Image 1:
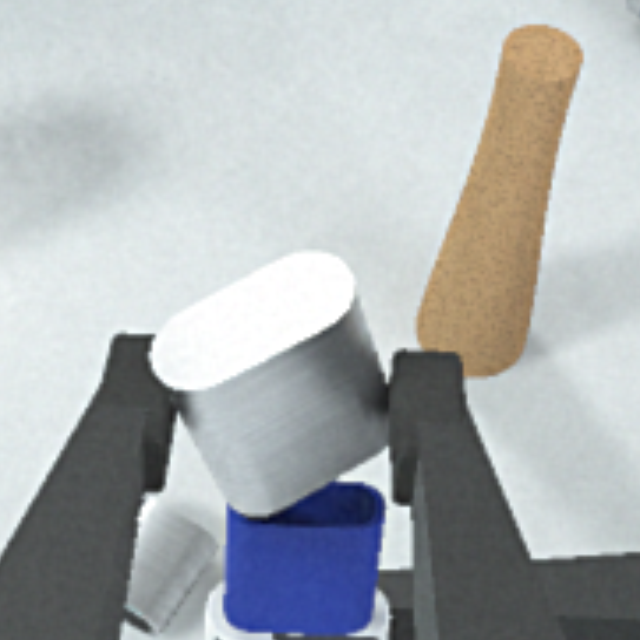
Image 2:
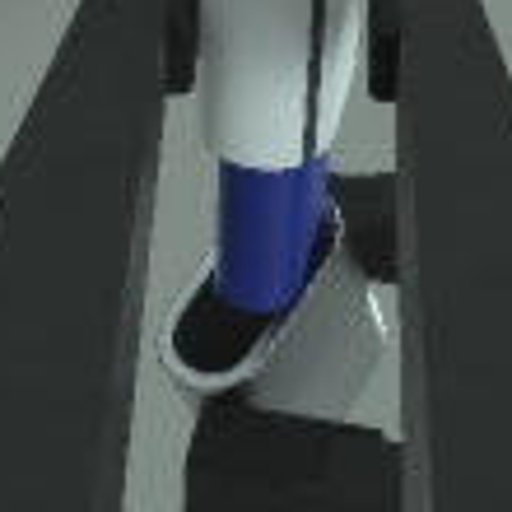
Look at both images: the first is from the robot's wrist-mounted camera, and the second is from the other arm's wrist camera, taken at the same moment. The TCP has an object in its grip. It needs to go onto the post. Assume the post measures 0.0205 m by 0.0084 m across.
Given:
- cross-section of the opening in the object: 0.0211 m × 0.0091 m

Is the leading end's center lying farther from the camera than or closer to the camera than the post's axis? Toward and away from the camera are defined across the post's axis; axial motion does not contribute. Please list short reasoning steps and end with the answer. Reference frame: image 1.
Image 1: leading end at x=309, y=449, post at x=307, y=503
Image 2: leading end at x=250, y=281, post at x=272, y=233
Let g be the gap along the axis, d the offset away from image 1's camera, and s the offset to the right in image 1
s ≈ -0.2 mm
In image 1 it looks 6.7 mm out along the axis: 0.71 g + 0.71 d = 6.7
In image 2 it looks -2.0 mm across the axis (right is positive): -0.99 d - 0.13 s = -2.0
Solving: g = 7.4 mm, d = 2.0 mm
Answer: farther

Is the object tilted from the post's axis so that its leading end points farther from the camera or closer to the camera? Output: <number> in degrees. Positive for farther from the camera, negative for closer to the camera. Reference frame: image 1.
13

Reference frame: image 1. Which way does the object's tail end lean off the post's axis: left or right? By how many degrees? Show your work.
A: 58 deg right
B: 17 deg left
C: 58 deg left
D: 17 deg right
Leading end at x=309, y=449
20 mm back along its center line: x=267, y=352
If it were straight, that would be at x=319, y=324
The difference has a component of 49.5 px left
At about 8.49 px/mm, that's 49.5 / 8.49 = 5.8 mm
Its tail end leans asin(5.8 / 20) = 17° that way, so its leading end points right
Answer: B

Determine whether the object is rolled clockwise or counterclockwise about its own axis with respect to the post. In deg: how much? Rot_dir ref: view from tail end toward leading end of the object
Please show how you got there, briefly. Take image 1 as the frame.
Across its leading end, its midline runs from x=223, y=496 to x=393, y=403
Matched to the post, that would run from x=216, y=465 to x=403, y=432
So it's rolled about 23° counterclockwise
Answer: 23 deg counterclockwise

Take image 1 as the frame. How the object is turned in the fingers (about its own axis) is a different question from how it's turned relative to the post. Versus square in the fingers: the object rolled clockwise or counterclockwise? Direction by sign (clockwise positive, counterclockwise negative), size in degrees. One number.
-27
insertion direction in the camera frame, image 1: [-0.09, 0.85, 0.52]
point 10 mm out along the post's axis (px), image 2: x=267, y=303
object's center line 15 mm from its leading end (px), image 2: x=281, y=346
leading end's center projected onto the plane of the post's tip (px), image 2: x=252, y=228
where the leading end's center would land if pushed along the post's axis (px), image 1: x=306, y=491
